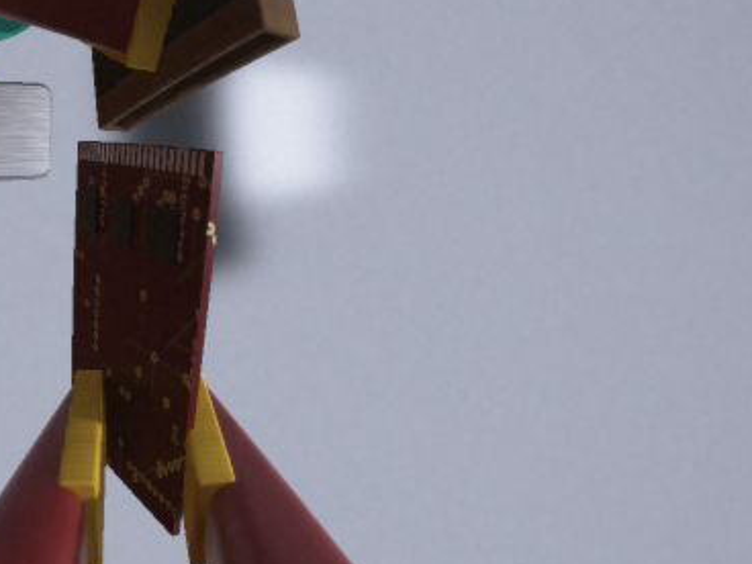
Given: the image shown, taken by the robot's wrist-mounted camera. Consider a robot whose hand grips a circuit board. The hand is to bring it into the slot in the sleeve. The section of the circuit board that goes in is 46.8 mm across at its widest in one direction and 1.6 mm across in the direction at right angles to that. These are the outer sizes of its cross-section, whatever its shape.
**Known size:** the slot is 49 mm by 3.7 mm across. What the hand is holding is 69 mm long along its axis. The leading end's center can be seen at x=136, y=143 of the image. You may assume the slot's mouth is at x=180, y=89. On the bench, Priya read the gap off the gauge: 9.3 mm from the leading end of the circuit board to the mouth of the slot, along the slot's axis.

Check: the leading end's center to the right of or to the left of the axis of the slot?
Left

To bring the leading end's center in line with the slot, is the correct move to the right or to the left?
Right

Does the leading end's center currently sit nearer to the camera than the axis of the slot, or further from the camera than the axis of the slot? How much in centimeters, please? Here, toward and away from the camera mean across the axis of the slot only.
0.10 cm further

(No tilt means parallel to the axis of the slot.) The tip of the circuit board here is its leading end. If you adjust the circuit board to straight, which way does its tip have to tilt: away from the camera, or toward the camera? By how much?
Away from the camera, 15 degrees

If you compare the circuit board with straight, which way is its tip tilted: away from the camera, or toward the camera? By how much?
Toward the camera, 15 degrees

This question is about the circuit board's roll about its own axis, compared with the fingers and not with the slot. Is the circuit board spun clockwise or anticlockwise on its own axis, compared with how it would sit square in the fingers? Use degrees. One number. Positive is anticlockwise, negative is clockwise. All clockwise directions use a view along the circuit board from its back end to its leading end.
-28

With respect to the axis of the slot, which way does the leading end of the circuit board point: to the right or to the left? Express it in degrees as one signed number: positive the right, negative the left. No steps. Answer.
10

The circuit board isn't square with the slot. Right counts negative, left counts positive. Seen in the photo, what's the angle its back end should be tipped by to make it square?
-10°
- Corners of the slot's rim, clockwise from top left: x=109, y=128, x=264, y=34, x=283, y=40, x=125, y=129
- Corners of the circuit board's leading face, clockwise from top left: x=79, y=140, x=85, y=140, x=213, y=150, x=222, y=151
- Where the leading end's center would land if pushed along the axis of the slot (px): x=131, y=95
